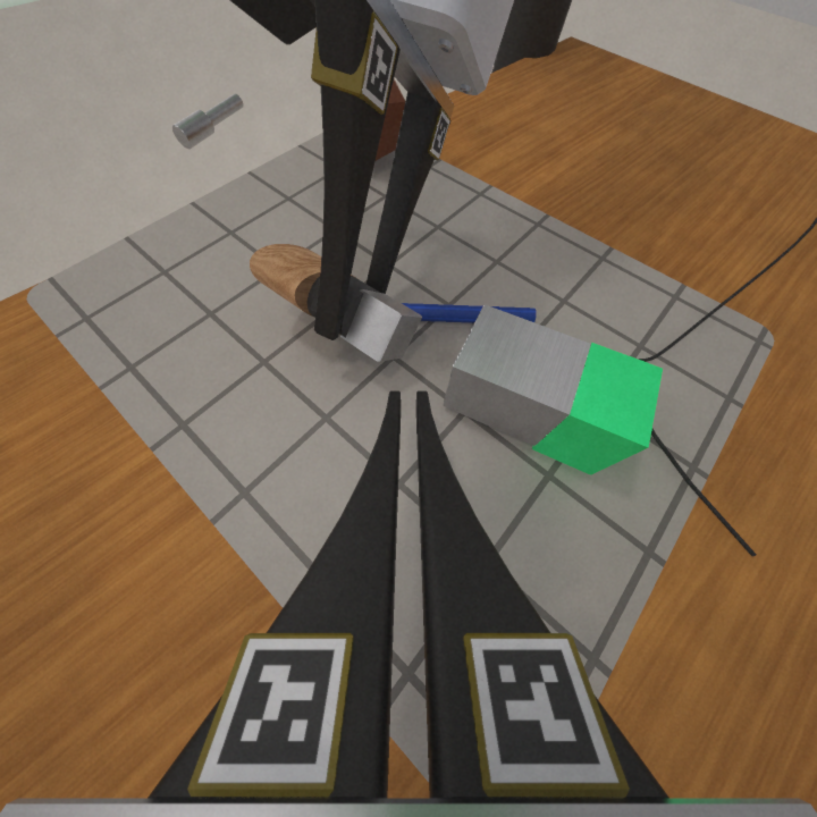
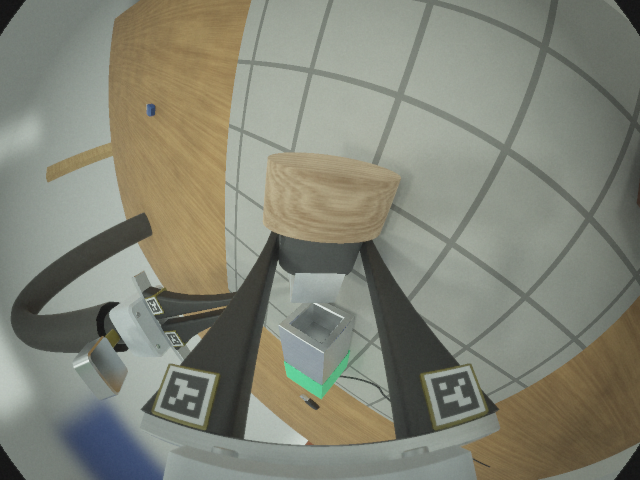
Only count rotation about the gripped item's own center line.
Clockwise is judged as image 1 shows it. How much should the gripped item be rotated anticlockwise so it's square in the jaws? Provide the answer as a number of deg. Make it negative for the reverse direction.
+9
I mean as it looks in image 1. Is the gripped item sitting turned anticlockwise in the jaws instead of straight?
No
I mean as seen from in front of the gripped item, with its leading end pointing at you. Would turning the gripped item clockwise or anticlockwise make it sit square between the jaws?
Anticlockwise
